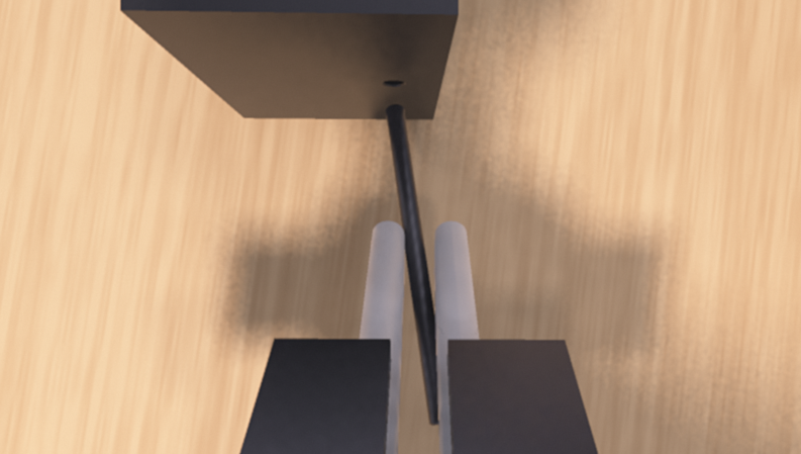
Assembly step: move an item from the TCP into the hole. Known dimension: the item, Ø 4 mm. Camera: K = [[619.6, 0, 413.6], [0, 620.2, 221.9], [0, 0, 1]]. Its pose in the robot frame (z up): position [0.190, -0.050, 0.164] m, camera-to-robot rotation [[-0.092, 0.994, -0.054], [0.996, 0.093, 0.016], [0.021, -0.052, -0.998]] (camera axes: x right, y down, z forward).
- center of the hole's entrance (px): (393, 83)
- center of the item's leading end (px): (394, 108)
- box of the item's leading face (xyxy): [385, 103, 403, 113]
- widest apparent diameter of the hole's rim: 20 px
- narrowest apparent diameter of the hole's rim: 6 px
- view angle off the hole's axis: 74°
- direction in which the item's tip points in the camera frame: [-0.14, -0.93, 0.35]
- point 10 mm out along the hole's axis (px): (393, 130)
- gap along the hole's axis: 4.4 mm
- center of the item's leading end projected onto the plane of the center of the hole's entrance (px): (394, 88)
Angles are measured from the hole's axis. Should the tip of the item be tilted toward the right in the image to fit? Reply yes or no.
yes
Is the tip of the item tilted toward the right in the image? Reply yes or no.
no
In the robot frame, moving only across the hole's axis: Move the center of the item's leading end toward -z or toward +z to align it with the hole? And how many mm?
3.6 mm +z
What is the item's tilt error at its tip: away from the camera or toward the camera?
The tip is off by 18° away from the camera.
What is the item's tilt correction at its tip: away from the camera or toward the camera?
The tip needs 18° toward the camera.
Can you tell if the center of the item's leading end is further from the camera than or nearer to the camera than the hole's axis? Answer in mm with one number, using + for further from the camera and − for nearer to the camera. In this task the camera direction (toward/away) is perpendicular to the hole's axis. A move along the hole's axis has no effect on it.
3.6
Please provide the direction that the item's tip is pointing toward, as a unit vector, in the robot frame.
[-0.93, -0.22, -0.30]
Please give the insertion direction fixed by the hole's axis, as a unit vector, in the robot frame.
[-1.00, -0.09, 0.00]
